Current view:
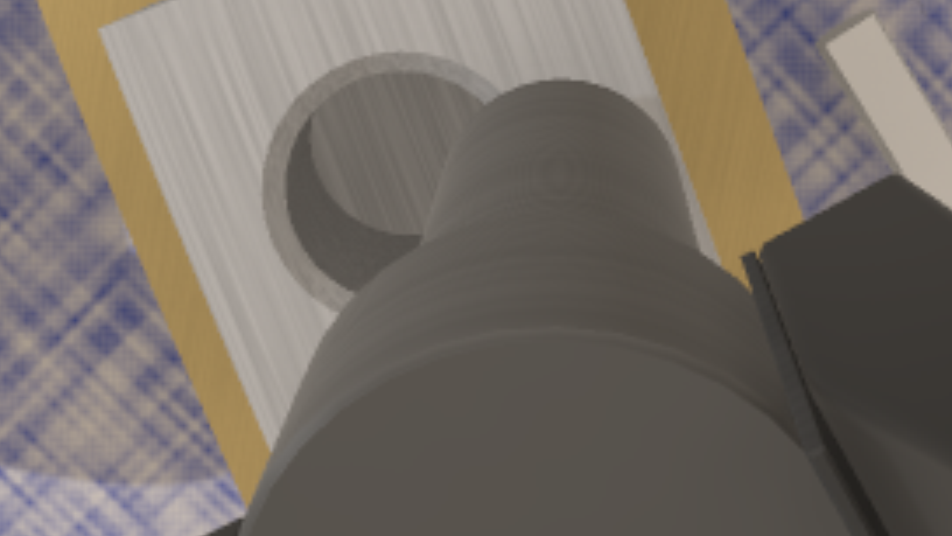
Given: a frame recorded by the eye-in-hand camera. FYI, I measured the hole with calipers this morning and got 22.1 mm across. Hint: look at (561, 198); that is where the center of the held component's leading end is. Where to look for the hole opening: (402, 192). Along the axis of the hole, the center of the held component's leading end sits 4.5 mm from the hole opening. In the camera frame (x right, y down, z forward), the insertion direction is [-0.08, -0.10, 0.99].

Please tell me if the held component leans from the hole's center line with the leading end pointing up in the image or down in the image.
Up

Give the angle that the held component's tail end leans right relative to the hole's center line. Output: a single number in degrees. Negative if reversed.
-4

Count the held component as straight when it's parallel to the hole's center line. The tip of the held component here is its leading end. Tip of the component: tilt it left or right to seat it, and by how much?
Left by 4°

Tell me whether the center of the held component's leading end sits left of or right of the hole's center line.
Right

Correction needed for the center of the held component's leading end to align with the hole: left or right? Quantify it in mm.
Left, 14.4 mm

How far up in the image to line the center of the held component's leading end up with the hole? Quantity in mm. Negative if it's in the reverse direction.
0.0

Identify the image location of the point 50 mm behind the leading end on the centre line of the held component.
(556, 385)

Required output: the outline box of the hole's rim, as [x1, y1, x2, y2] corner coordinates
[283, 73, 521, 308]

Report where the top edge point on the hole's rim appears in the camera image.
(400, 73)

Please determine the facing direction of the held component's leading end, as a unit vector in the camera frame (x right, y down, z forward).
[-0.01, -0.17, 0.99]

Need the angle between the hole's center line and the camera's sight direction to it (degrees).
10°

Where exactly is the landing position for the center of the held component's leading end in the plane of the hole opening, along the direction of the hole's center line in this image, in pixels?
(557, 190)
